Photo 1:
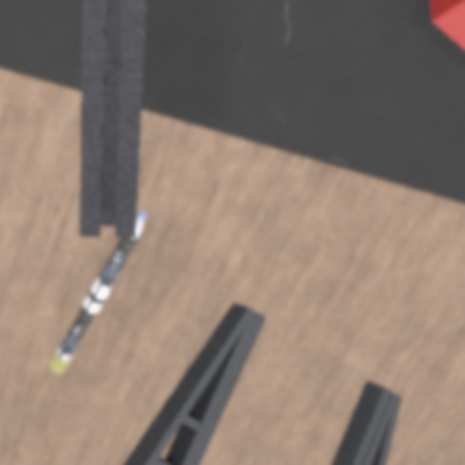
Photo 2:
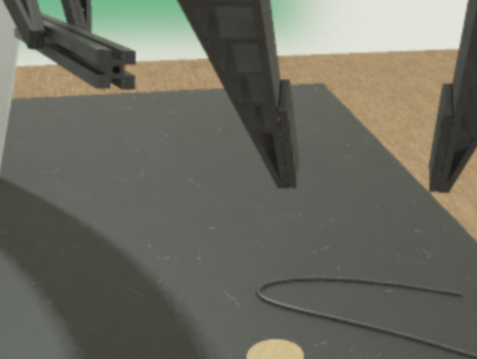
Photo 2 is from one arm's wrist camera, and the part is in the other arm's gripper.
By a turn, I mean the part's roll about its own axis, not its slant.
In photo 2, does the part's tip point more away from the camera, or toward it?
toward
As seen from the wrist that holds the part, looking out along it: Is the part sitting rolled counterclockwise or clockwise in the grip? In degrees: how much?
0°
